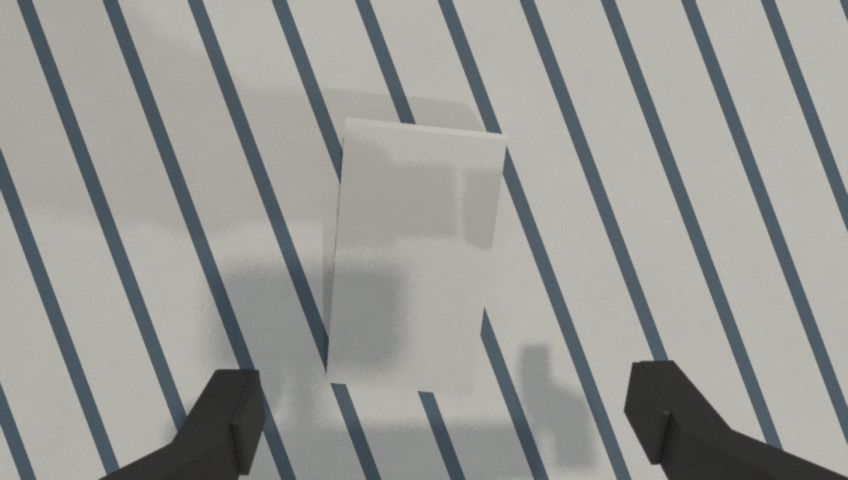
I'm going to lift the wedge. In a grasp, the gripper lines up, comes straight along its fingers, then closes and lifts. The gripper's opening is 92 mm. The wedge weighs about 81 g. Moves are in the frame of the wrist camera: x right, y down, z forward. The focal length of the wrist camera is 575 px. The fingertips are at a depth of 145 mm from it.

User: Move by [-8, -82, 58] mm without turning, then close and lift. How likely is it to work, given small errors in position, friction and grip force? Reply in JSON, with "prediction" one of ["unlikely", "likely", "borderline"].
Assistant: {"prediction": "unlikely"}

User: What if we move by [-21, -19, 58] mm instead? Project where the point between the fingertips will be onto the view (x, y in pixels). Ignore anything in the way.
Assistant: [380, 292]

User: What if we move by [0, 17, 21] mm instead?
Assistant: [444, 428]

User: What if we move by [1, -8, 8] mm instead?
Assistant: [450, 353]

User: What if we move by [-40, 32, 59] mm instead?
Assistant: [328, 436]
